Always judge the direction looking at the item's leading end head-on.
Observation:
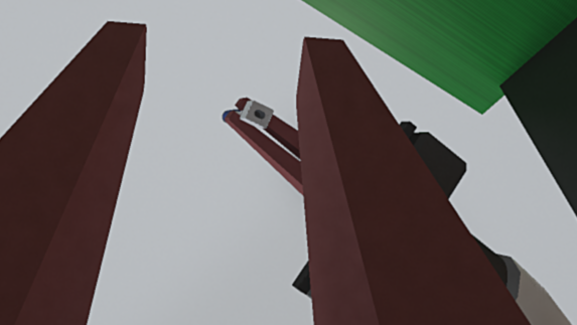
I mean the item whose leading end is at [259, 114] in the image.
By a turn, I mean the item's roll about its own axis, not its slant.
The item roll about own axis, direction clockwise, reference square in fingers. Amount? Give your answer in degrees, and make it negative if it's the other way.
-12
